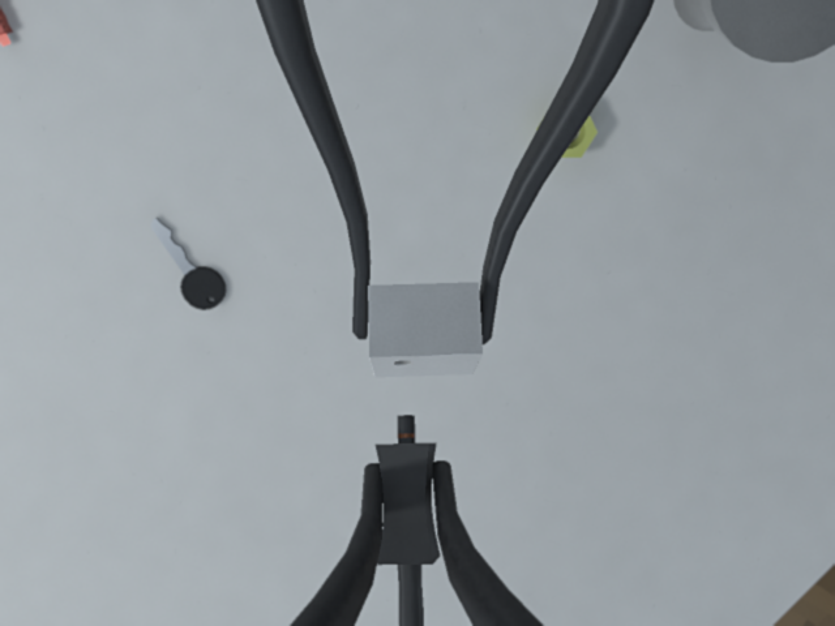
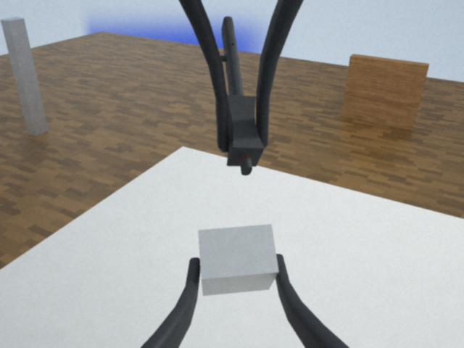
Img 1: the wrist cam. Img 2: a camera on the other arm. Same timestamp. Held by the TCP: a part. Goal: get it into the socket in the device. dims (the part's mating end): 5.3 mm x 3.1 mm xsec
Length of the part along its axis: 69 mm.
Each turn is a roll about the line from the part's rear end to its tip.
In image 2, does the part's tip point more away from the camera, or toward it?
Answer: toward
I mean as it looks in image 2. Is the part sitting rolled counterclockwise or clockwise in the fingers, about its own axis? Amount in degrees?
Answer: 10° clockwise
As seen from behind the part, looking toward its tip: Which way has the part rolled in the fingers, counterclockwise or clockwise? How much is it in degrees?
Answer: 10° counterclockwise
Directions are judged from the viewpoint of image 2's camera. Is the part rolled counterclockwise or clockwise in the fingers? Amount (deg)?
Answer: 10° clockwise
